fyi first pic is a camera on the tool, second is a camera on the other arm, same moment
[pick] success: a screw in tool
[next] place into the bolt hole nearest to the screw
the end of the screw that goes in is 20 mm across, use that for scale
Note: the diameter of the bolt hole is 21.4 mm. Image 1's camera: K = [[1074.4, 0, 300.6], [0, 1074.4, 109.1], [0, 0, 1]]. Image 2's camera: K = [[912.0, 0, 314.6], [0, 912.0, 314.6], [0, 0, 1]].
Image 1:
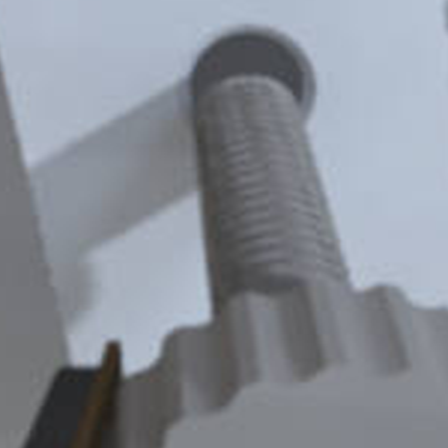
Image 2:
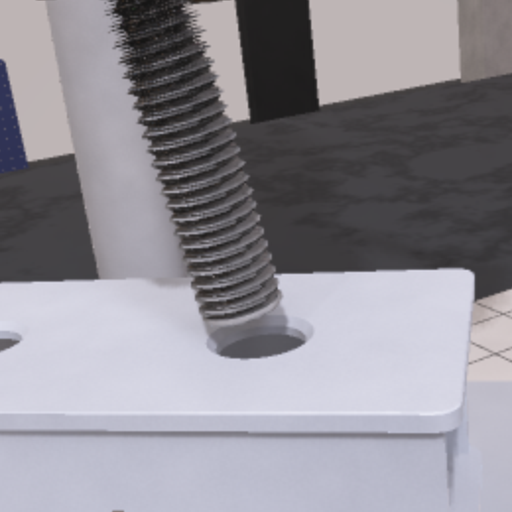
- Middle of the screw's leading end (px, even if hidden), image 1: (246, 122)
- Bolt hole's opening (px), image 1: (247, 90)
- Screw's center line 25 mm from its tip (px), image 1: (261, 199)
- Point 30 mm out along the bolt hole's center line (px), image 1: (254, 155)
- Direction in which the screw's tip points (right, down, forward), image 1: [-0.14, -0.48, 0.87]
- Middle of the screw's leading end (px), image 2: (242, 309)
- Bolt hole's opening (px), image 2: (260, 335)
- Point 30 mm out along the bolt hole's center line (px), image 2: (243, 211)
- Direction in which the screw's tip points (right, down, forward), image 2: [0.25, 0.90, 0.37]
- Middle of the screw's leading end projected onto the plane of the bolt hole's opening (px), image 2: (246, 334)
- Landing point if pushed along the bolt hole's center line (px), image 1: (245, 109)
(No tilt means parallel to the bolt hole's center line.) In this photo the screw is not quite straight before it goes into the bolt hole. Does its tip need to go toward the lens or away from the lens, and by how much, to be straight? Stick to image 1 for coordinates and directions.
Away from the lens, 8°
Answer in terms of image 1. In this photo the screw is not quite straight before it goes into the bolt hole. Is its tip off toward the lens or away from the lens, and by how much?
Toward the lens, 8°
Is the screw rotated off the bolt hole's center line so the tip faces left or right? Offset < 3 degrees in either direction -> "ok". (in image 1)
ok
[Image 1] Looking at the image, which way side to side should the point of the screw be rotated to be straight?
Right
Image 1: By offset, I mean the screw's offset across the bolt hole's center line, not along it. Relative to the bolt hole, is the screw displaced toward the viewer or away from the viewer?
Away from the viewer
